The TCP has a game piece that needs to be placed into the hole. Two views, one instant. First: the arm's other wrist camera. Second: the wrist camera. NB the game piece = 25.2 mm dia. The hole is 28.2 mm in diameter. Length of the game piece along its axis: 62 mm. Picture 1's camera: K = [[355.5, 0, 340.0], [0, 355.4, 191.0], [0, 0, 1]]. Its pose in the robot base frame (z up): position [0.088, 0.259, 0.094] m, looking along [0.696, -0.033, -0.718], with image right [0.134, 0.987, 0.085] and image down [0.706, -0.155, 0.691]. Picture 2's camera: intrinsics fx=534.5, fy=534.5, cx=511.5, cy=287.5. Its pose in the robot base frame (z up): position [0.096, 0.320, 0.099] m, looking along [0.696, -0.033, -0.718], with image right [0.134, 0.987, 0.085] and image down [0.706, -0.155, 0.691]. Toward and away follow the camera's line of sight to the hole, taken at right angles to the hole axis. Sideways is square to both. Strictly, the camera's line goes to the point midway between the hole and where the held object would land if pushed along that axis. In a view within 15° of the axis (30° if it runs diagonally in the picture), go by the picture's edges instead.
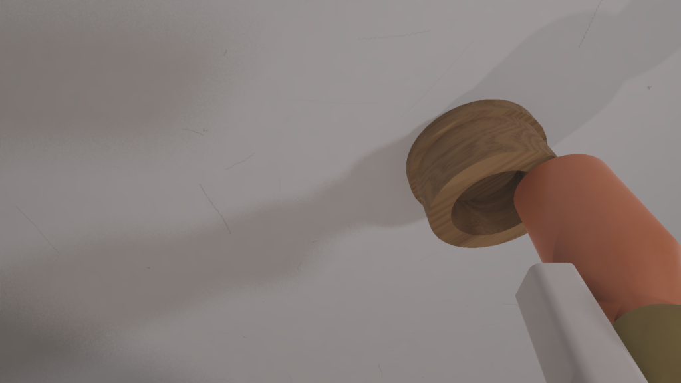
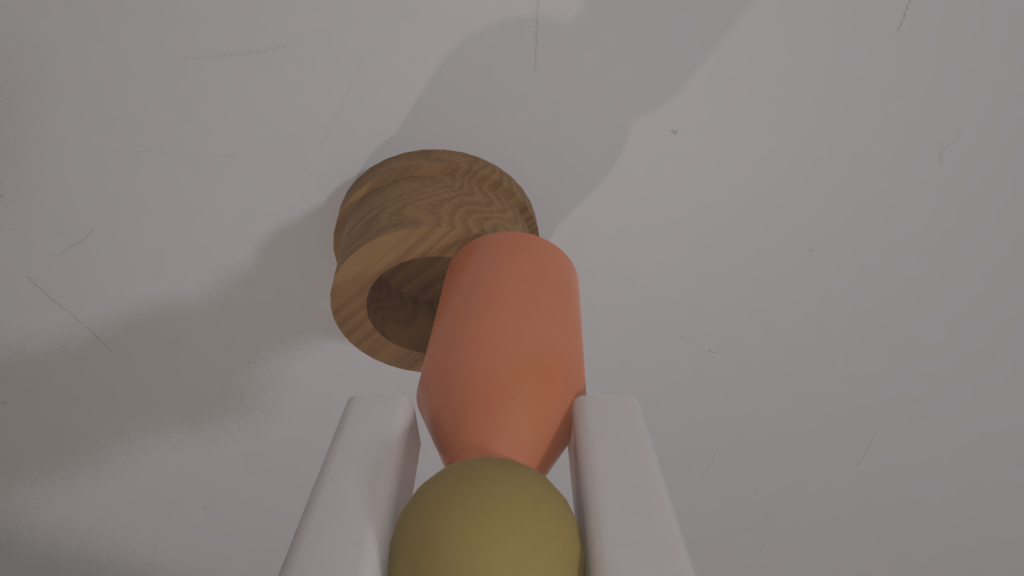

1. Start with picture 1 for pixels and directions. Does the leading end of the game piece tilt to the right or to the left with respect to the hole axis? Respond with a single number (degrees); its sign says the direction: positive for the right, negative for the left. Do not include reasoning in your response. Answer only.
3
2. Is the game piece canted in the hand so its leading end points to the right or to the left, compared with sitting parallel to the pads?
Right
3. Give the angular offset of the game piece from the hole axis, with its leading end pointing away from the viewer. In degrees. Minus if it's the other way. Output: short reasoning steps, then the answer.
If it were straight, the game piece would be seen about 55° from end-on
It's seen about 46° from end-on
Its back end leans 55 - 46 = 9° toward the viewer, so its leading end points away from the viewer
Answer: 9
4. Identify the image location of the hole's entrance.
[497, 205]
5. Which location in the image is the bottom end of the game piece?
[560, 190]
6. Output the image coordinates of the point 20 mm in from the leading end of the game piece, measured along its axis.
[595, 242]
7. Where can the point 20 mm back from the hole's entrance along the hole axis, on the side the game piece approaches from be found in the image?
[527, 260]
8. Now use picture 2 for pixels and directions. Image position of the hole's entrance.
[438, 309]
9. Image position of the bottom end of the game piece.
[512, 286]
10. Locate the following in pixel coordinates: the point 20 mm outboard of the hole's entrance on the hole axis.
[436, 392]
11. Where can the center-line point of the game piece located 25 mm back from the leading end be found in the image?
[502, 388]
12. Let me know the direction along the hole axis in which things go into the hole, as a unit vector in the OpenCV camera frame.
[-0.08, -0.69, 0.72]
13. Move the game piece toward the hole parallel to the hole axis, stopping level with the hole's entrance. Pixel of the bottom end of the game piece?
[511, 276]
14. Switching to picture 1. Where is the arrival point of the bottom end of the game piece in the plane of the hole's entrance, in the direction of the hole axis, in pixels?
[555, 183]
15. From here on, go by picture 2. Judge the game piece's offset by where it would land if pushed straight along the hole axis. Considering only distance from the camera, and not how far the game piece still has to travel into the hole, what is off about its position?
It is too close to the camera
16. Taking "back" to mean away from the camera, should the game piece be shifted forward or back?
back
